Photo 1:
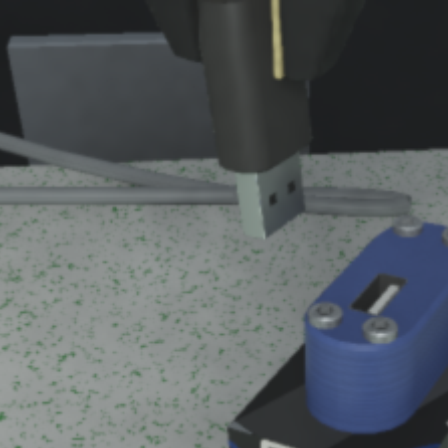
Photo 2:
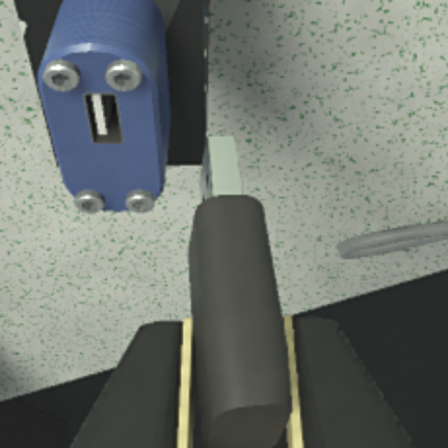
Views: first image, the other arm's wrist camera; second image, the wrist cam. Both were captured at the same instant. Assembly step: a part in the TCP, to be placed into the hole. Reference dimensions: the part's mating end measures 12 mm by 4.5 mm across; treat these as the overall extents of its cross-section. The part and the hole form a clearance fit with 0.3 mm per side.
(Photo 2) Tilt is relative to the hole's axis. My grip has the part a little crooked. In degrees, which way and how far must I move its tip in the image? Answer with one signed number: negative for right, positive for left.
-5.6°

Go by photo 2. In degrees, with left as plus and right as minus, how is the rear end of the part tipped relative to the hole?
-5.6°

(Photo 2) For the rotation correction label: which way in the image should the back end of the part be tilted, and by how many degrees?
Left, 5.6°

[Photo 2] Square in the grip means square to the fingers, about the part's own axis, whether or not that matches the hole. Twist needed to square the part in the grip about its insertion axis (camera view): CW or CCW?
CCW

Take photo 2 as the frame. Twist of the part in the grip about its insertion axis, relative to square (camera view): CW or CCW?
CW

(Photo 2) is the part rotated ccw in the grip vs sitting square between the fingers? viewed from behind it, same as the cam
no

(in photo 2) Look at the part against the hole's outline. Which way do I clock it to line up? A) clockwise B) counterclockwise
B

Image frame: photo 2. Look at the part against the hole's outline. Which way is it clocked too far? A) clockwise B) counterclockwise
A

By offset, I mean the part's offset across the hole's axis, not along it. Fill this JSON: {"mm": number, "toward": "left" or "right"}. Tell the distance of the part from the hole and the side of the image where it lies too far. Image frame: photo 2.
{"mm": 19.0, "toward": "right"}

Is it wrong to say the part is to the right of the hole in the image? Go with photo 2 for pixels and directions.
No
